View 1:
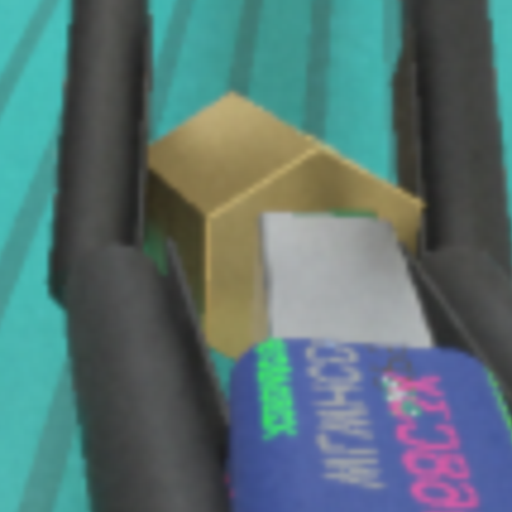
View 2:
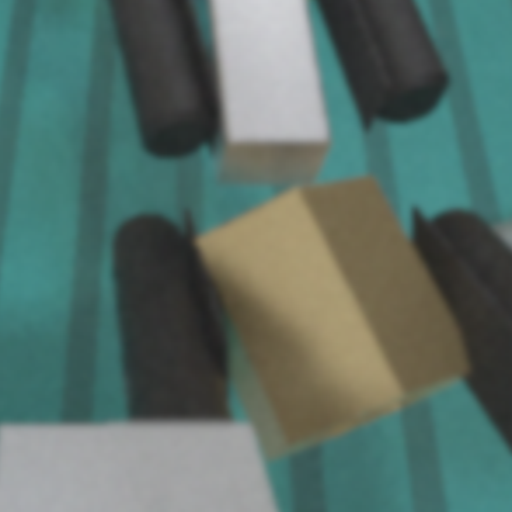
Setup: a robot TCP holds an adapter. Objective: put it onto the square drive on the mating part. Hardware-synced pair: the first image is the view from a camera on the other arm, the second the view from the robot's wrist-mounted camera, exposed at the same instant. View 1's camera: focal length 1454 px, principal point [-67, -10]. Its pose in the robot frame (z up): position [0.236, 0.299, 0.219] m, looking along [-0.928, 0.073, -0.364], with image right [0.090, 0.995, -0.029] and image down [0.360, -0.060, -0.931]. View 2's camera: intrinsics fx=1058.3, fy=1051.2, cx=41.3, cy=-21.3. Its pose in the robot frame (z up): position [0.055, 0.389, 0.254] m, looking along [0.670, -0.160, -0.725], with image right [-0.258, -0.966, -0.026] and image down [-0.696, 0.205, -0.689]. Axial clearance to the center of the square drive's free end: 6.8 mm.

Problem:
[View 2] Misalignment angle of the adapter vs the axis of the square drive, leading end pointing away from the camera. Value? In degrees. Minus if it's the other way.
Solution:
-9
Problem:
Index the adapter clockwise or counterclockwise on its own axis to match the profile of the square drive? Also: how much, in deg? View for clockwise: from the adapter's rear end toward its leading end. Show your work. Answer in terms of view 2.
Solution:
Across its leading end, its midline runs from [189, 255] to [358, 192]
Matched to the square drive, that would run from [189, 255] to [358, 192]
So it's rolled about 0°
So: 0°
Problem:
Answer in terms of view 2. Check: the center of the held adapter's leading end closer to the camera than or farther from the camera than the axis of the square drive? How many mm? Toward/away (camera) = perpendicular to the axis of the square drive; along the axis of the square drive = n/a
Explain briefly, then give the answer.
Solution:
View 2: leading end at [275, 223], square drive at [272, 163]
View 1: leading end at [315, 275], square drive at [321, 278]
Let g be the gap along the axis, d the offset away from view 2's camera, and s the offset to the right in view 2
s ≈ -0.7 mm
In view 2 it looks 7.3 mm out along the axis: 0.9 g + 0.43 d = 7.3
In view 1 it looks 0.4 mm out along the axis: 0.42 g - 0.82 d + 0.39 s = 0.4
Solving: g = 6.8 mm, d = 2.7 mm
So: Farther, 2.7 mm
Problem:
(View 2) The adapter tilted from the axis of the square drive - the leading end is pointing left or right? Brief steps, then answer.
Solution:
Leading end at [275, 223]
20 mm back along its center line: [353, 383]
If it were straight, that would be at [298, 391]
The difference has a component of 56.6 px right
At about 9.08 px/mm, that's 56.6 / 9.08 = 6.2 mm
Its rear end leans asin(6.2 / 20) = 18° that way, so its leading end points left
So: Left
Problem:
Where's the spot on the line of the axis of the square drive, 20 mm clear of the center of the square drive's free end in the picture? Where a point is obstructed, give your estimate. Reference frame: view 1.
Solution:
[306, 200]
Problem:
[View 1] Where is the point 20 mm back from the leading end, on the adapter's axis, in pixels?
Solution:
[241, 214]
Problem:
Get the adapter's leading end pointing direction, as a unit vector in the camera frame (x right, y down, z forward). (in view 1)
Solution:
[0.17, 0.15, -0.97]
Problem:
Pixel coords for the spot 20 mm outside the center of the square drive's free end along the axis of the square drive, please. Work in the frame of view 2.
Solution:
[295, 323]
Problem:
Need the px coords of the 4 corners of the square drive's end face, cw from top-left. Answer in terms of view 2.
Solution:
[227, 141], [333, 139], [314, 184], [215, 185]
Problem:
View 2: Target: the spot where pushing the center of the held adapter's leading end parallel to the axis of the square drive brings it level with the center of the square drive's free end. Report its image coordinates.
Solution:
[267, 173]
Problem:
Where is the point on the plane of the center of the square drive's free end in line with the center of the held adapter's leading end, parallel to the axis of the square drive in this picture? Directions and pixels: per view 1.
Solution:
[321, 304]
